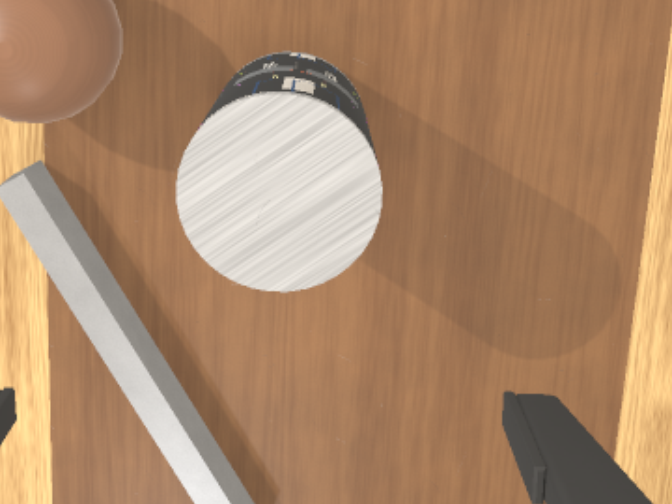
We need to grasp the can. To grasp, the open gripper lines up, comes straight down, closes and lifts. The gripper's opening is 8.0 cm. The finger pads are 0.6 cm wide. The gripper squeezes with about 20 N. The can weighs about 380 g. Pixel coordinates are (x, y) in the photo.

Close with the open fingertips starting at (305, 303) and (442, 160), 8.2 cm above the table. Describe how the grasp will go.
The fingers miss it, and close on air.
